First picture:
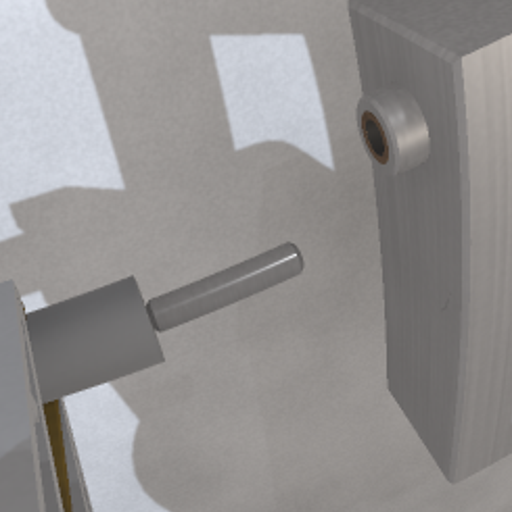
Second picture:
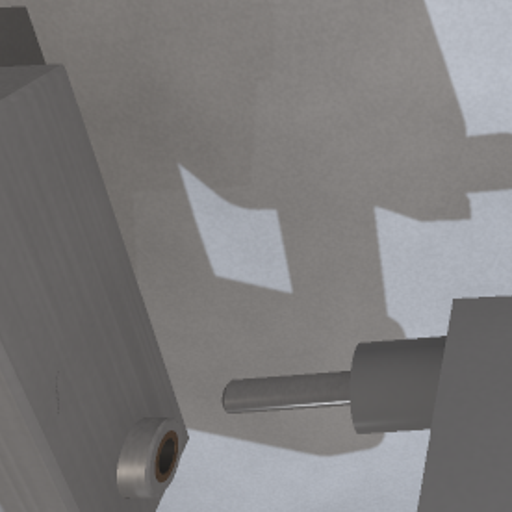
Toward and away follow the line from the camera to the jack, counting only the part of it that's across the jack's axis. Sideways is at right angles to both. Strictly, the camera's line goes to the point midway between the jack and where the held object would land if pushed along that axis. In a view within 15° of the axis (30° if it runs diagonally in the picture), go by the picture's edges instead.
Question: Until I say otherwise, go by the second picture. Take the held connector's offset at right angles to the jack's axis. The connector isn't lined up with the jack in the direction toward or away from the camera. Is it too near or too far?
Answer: Too near
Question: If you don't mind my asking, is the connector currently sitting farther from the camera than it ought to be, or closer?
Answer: closer
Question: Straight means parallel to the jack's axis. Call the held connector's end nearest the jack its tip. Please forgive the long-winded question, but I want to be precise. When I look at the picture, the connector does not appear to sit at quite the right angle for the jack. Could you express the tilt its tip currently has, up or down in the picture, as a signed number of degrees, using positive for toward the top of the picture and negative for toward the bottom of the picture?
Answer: -2.0°
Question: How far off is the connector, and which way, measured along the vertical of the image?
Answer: 6.7 mm toward the top
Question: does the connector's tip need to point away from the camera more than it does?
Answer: no
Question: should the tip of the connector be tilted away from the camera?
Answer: no
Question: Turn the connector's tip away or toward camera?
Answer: toward
